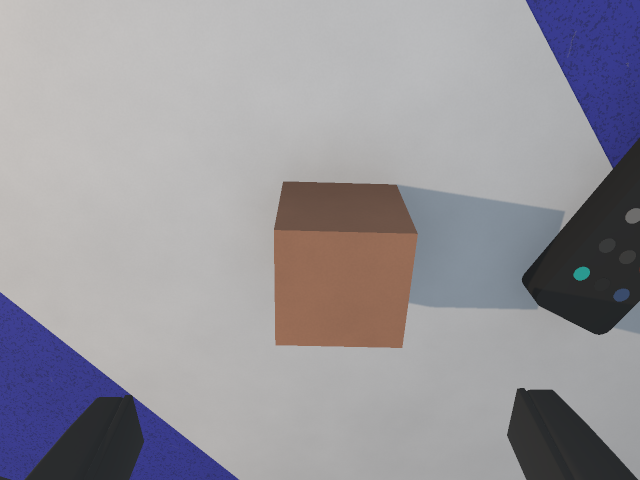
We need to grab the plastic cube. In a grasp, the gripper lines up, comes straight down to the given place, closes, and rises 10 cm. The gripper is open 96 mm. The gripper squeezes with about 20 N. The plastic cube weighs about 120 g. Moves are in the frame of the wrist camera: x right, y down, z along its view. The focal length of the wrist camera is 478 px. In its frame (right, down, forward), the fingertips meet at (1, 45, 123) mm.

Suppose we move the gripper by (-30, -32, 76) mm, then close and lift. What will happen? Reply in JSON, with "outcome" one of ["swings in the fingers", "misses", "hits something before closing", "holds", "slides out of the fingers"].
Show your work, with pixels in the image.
Open fingertips: (136, 272) and (366, 268)
Their height above the table: 29 mm
Way in: a finger hits the plastic cube at (376, 278).
Answer: {"outcome": "hits something before closing"}
